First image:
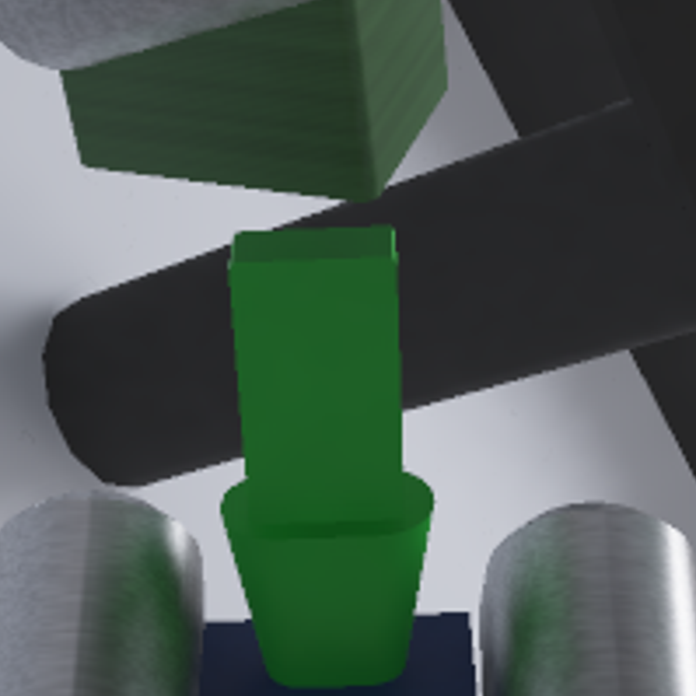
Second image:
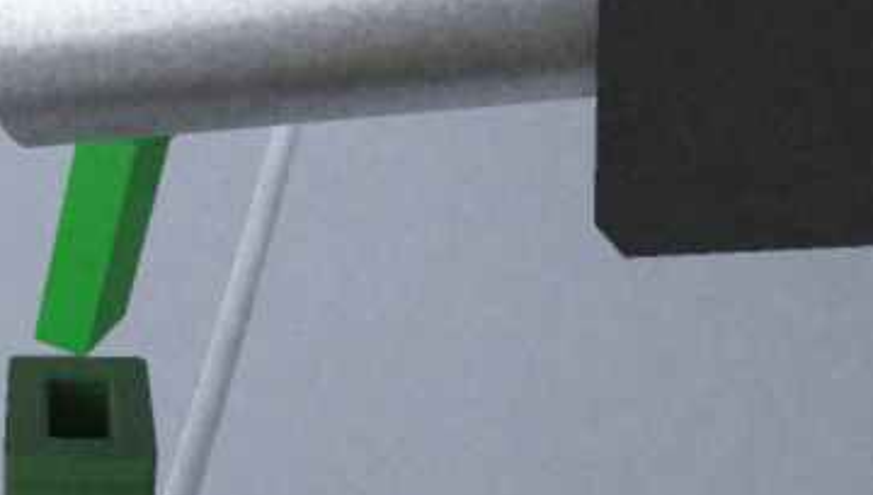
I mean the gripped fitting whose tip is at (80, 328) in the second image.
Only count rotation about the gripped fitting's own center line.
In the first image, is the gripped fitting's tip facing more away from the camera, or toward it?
toward
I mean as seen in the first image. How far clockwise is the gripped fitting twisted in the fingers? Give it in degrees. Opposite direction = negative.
0
